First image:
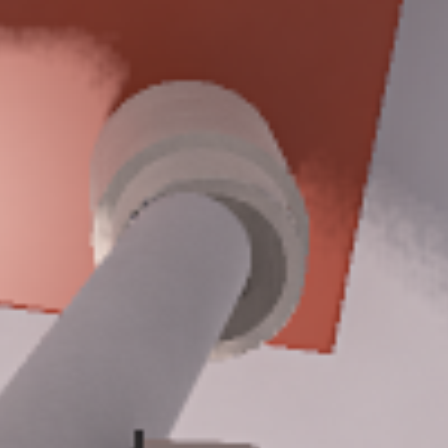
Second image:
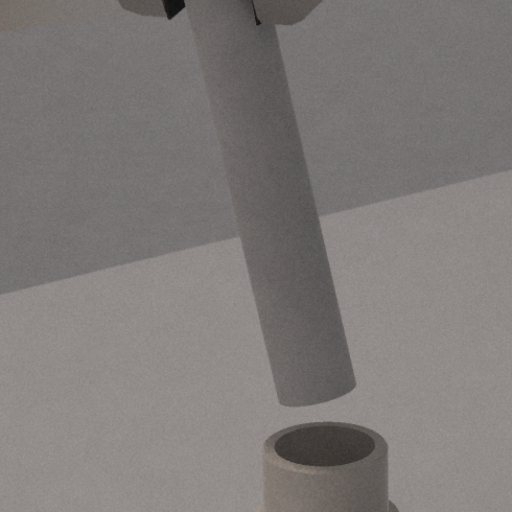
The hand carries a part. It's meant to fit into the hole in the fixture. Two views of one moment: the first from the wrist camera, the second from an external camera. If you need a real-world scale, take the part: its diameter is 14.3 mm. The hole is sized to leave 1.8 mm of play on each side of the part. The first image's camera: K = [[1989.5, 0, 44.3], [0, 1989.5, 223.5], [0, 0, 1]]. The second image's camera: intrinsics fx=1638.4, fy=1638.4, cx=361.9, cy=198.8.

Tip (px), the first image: (187, 255)
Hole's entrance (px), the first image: (209, 269)
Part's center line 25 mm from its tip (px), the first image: (146, 321)
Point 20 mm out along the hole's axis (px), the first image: (222, 322)
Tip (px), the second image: (317, 392)
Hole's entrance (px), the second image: (324, 445)
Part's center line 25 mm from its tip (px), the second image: (286, 258)
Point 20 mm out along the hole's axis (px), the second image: (322, 338)
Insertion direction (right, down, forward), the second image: [0.01, 0.97, 0.26]
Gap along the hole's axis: 8.1 mm
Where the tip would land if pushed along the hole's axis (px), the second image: (318, 434)
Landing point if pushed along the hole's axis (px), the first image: (183, 235)

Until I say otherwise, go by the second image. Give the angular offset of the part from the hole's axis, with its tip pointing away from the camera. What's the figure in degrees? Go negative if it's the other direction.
-6

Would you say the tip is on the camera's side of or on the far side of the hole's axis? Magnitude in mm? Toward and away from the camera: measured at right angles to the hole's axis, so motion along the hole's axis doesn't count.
5.0 mm to the far side

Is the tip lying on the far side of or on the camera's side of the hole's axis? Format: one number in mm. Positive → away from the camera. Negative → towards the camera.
+5.0

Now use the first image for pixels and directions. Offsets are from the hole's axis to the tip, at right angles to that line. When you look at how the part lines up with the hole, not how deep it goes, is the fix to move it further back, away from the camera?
Yes

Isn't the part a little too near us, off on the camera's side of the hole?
Yes
